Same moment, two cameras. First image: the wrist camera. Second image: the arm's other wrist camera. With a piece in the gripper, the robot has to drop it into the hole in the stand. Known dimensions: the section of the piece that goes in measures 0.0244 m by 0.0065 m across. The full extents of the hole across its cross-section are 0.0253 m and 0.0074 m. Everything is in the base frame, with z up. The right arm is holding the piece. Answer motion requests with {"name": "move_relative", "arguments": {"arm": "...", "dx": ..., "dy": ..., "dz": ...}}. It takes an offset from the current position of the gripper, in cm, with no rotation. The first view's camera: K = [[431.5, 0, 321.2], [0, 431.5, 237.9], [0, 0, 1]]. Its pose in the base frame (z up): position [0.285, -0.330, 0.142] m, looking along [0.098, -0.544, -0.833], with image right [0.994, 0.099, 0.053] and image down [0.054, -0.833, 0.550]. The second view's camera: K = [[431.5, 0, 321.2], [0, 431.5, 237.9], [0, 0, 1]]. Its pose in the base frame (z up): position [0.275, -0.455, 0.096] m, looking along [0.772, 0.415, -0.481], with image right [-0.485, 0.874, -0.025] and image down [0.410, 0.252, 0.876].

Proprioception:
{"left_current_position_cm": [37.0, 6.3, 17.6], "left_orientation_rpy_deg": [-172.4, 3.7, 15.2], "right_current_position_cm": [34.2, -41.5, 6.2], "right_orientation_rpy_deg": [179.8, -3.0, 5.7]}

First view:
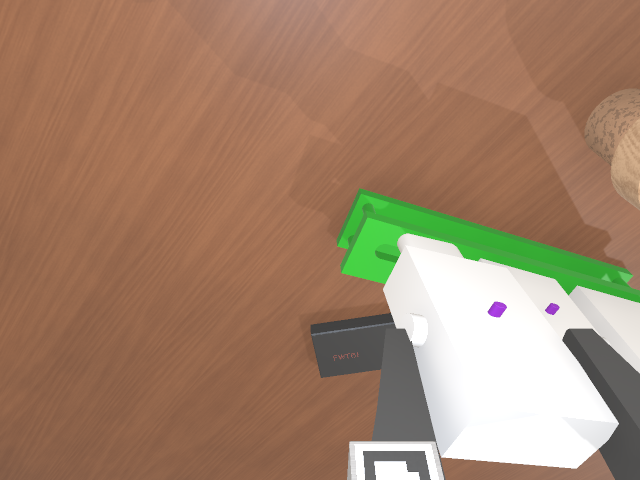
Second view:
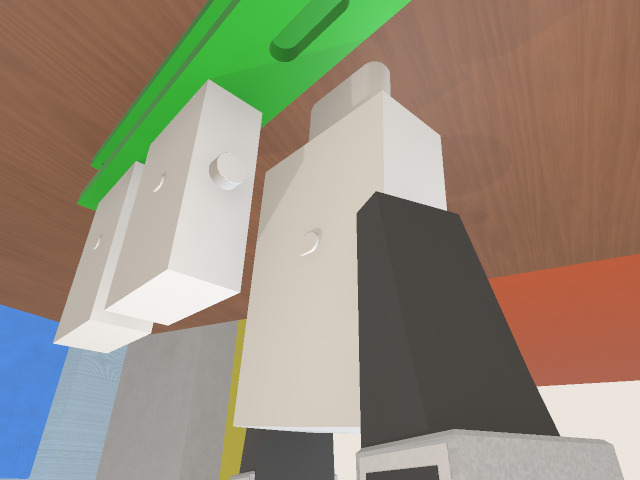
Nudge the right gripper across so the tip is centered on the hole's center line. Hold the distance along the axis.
{"name": "move_relative", "arguments": {"arm": "right", "dx": -0.3, "dy": -1.4, "dz": 0.0}}
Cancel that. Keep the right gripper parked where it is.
{"name": "move_relative", "arguments": {"arm": "right", "dx": 0.0, "dy": 0.0, "dz": 0.0}}
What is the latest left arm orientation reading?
[-172.4, 3.7, 15.2]
